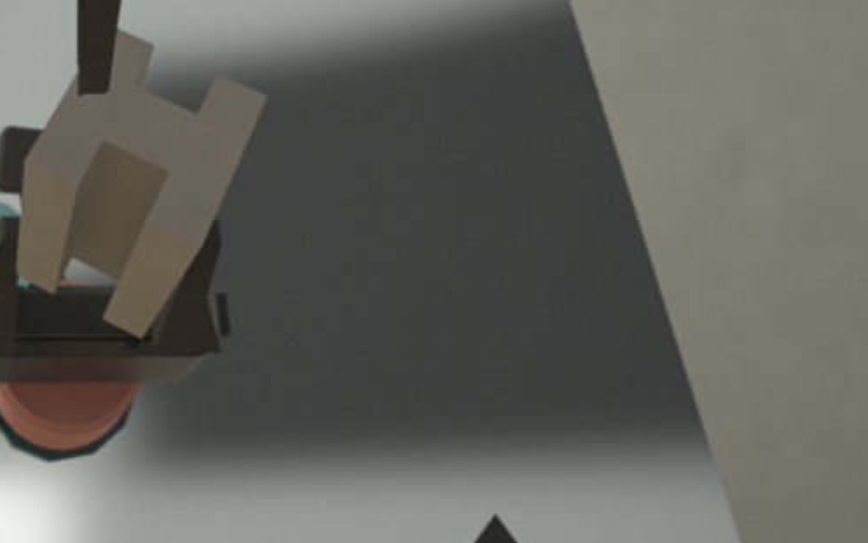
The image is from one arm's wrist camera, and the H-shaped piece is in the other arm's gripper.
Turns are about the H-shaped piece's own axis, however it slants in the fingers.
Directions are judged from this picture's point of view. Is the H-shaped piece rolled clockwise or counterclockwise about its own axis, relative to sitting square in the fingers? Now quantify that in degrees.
Clockwise, 27°
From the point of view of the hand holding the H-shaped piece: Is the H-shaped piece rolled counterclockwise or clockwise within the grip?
Counterclockwise
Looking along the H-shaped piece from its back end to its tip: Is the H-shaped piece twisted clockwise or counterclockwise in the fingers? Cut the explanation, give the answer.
Counterclockwise
